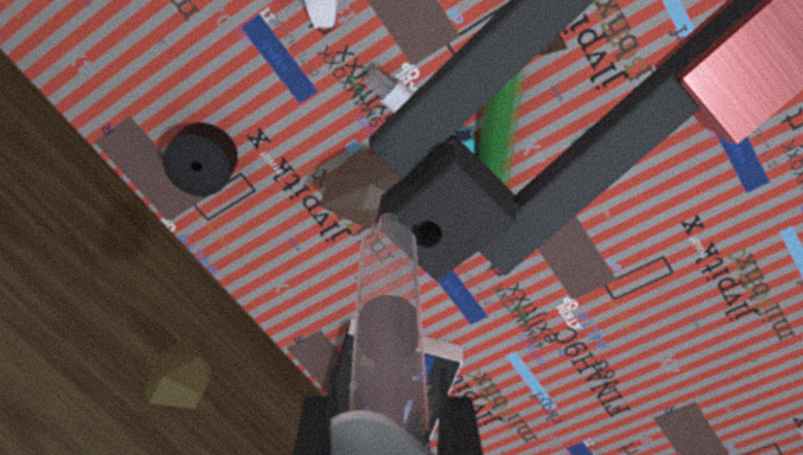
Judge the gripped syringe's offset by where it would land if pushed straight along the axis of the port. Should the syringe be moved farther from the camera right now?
Yes

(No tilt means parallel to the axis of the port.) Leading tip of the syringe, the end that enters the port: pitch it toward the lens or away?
Toward the lens

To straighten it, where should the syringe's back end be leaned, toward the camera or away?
It should be leaned away from the camera.

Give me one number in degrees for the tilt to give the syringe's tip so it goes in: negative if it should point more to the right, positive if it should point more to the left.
-4.8°

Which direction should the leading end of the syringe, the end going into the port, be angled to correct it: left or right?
right

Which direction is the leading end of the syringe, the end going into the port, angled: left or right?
left

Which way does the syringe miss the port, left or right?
left

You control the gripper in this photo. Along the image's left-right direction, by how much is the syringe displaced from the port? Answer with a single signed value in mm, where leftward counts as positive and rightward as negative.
+9 mm

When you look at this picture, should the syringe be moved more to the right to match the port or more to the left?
right
